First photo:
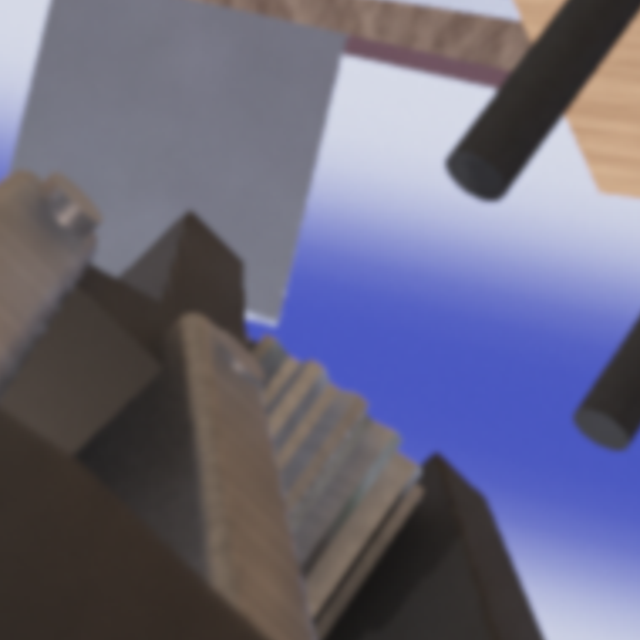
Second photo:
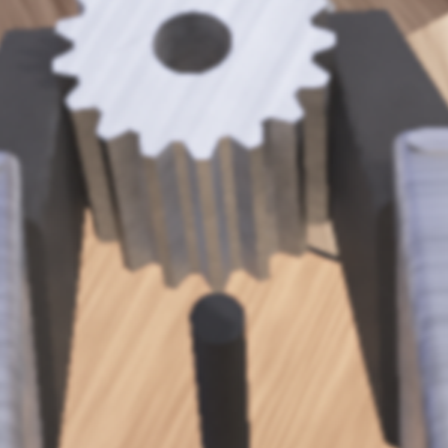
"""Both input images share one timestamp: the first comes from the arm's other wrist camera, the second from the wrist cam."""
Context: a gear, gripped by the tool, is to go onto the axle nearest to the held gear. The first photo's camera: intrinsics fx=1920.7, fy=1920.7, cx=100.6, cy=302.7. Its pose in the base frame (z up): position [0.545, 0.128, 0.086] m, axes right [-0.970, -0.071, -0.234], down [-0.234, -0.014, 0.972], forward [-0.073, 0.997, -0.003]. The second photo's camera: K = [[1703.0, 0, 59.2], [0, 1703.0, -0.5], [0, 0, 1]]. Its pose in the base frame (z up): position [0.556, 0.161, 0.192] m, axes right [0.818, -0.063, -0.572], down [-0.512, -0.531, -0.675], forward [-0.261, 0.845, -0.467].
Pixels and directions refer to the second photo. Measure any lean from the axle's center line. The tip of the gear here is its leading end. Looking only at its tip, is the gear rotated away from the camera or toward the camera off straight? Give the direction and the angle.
Toward the camera, 3°
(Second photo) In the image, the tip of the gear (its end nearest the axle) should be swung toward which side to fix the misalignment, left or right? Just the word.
left
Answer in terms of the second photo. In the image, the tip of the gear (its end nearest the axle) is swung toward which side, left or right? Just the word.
right
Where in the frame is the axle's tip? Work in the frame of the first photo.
[475, 177]
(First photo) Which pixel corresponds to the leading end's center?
[299, 414]
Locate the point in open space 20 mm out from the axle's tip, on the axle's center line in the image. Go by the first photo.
[360, 330]
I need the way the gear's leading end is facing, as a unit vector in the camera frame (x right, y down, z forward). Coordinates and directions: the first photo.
[0.59, -0.74, 0.32]
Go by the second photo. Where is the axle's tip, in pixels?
[217, 317]
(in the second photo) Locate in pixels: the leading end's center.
[208, 181]
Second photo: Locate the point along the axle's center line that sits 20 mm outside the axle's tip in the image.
[211, 231]
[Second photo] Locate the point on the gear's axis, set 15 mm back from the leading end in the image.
[198, 92]
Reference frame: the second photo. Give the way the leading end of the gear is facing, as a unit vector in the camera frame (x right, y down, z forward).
[0.13, 0.64, 0.76]
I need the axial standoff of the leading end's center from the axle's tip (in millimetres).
30.1
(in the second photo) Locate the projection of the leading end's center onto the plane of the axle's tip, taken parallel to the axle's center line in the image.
[217, 317]
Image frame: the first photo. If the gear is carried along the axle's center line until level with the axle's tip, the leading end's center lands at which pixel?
[475, 176]
